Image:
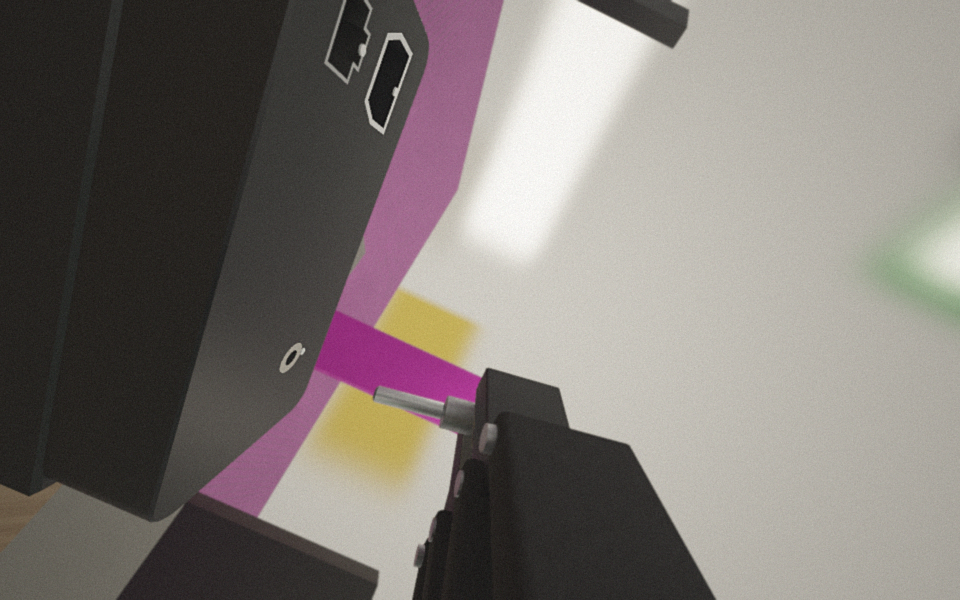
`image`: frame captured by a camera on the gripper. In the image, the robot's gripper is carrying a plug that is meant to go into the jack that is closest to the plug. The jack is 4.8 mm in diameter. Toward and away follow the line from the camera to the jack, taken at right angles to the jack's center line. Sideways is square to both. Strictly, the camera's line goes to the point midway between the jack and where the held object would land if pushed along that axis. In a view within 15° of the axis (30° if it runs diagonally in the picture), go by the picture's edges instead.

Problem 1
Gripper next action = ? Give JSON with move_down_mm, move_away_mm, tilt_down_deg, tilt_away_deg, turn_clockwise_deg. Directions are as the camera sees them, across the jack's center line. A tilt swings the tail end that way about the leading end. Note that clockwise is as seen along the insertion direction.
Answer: {"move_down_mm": 0.5, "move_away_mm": 13.3, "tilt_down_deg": 9, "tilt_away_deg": -2, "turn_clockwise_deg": 0}
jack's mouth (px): (291, 357)
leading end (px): (374, 393)
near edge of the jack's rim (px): (288, 356)
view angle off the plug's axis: 85°
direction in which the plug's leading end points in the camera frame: [-0.95, -0.30, -0.13]
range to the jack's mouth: 11.0 cm
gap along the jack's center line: 27.1 mm
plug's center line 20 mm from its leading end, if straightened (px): (447, 426)
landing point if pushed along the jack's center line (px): (273, 347)
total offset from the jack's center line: 13.3 mm
